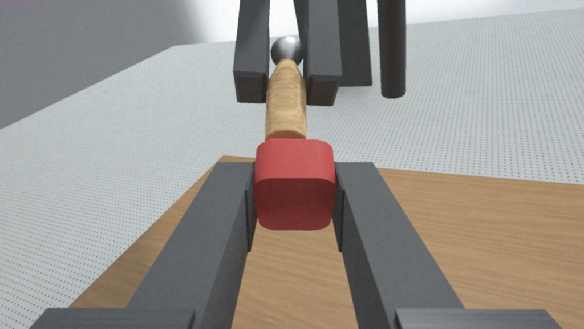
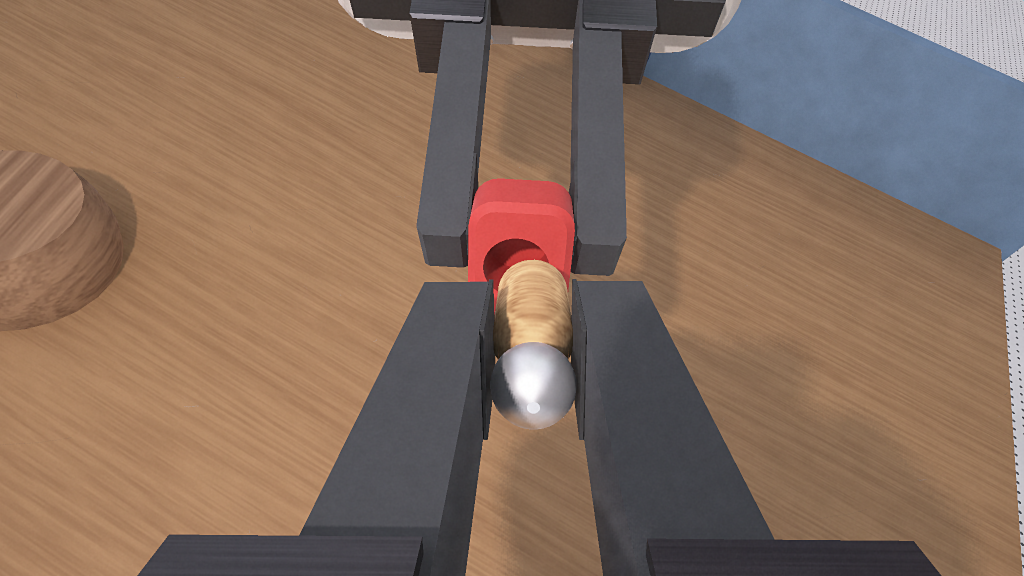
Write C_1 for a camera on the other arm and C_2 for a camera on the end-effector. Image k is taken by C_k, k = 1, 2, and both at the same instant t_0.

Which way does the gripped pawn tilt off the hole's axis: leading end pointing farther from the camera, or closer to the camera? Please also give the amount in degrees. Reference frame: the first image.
Farther, 11°

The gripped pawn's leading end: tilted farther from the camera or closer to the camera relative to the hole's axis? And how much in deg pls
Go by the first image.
Farther, 11°
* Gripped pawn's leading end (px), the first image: [285, 141]
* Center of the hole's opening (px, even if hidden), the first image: [296, 166]
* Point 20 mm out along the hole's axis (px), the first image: [296, 127]
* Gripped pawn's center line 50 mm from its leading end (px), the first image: [287, 48]
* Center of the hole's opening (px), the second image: [516, 268]
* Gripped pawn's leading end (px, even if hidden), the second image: [532, 291]
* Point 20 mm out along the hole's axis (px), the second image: [513, 309]
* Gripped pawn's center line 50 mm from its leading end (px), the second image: [533, 392]
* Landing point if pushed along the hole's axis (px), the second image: [532, 268]
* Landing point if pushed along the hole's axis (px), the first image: [285, 165]
